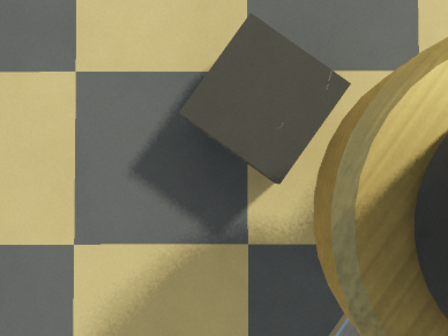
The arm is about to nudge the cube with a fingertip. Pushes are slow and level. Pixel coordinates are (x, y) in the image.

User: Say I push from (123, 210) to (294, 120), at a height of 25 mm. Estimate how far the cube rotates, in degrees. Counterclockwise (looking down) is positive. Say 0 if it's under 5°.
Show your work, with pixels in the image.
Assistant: In the image, it goes mostly right.
The center of mass is at (263, 104).
The push's line passes below the center of mass.
Pushing right, below the center of mass, turns it counterclockwise.
Answer: 32
